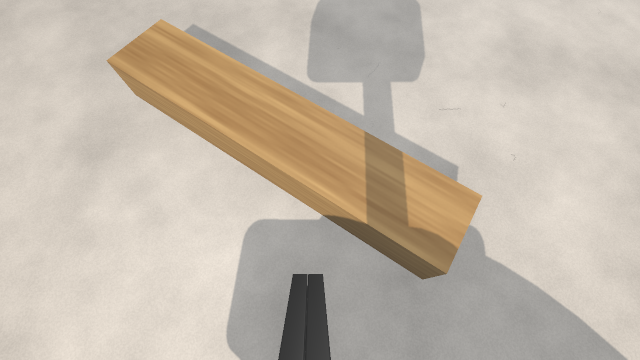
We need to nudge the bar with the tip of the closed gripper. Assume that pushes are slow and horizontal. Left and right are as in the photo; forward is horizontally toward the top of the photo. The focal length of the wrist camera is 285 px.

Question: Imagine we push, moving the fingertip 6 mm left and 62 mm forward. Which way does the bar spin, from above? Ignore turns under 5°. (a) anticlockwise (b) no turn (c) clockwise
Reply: a

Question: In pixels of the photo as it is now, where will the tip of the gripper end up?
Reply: [298, 157]

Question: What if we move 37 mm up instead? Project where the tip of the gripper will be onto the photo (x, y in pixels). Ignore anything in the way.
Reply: [305, 274]

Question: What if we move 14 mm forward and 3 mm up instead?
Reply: [308, 248]
